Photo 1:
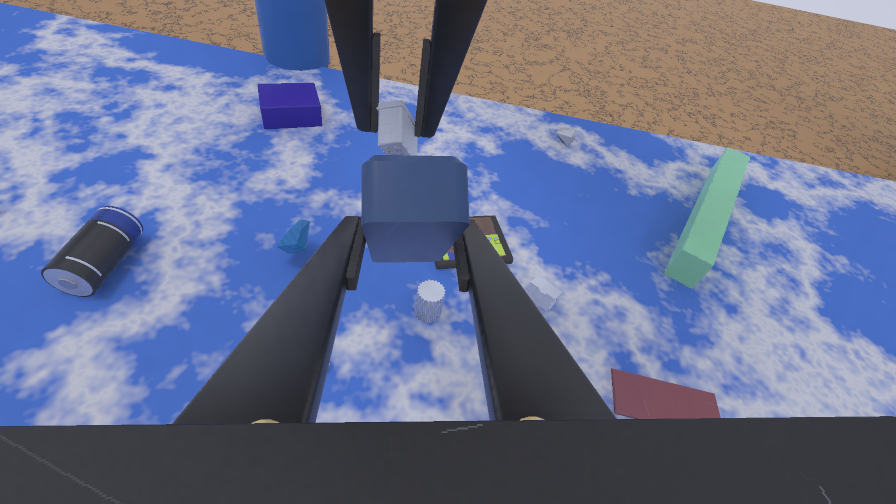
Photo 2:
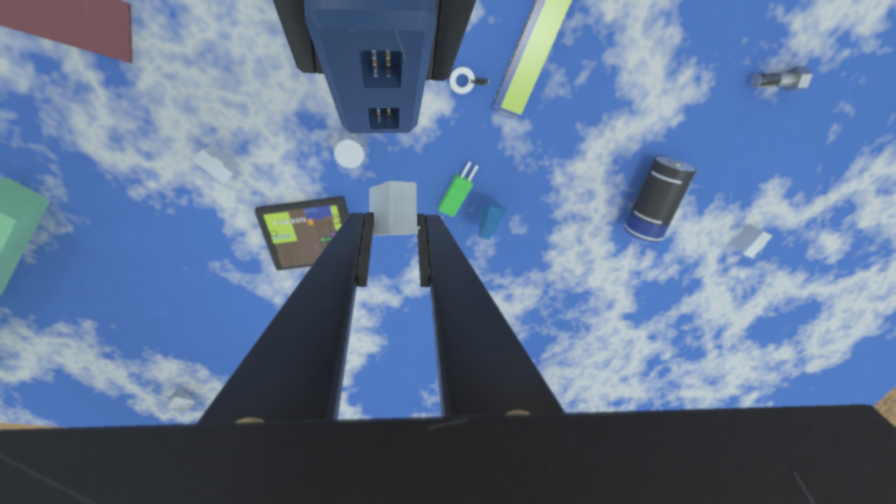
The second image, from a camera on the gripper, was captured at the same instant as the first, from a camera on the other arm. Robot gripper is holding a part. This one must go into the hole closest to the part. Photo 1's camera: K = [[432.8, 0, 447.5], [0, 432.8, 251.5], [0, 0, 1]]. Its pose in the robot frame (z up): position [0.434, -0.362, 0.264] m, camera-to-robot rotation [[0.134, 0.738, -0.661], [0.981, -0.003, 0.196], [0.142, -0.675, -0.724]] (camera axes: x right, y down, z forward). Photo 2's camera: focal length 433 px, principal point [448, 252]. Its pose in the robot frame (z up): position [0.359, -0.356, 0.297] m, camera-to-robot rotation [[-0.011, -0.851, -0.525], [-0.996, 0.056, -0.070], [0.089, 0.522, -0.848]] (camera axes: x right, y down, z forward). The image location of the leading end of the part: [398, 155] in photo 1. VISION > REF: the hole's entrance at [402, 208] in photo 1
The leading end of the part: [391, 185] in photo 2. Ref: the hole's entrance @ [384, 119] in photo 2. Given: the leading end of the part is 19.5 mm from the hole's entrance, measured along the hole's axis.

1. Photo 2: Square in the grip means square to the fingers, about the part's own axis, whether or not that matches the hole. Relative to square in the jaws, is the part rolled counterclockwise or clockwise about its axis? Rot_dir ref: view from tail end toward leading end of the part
Clockwise

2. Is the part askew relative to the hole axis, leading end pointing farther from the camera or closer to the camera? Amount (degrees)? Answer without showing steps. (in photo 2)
Closer, 3°

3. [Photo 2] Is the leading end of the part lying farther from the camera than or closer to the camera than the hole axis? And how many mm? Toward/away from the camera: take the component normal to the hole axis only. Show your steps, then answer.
Photo 2: leading end at [391, 185], hole at [384, 119]
Photo 1: leading end at [398, 155], hole at [402, 208]
Let g be the gap along the axis, d the offset away from photo 2's camera, and s the offset to the right in photo 2
s ≈ 1.2 mm
In photo 2 it looks 18.9 mm out along the axis: 0.95 g + 0.33 d = 18.9
In photo 1 it looks 18.6 mm out along the axis: 0.97 g - 0.25 d + 0.01 s = 18.6
Solving: g = 19.5 mm, d = 1.2 mm
Answer: Farther, 1.2 mm

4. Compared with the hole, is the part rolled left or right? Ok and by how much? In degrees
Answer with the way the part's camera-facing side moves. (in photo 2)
Right, 21°

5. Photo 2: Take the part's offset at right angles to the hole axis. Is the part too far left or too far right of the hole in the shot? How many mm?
Right, 1.2 mm

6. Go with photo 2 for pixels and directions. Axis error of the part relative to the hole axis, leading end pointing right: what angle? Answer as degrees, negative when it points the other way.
2

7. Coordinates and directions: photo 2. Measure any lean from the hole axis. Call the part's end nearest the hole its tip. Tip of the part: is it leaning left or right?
Right.
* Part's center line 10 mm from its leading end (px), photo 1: [399, 128]
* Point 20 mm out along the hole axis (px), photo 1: [401, 152]
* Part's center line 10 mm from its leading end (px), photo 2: [392, 219]
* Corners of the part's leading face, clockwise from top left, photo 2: [368, 188], [388, 180], [417, 182], [394, 189]
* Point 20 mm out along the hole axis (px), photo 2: [387, 186]
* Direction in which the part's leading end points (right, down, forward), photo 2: [-0.01, -1.00, -0.02]
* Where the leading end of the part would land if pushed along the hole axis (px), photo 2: [388, 120]
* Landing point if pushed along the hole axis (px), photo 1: [399, 209]

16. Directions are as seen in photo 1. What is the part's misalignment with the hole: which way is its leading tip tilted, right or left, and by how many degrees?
Left, 2 degrees
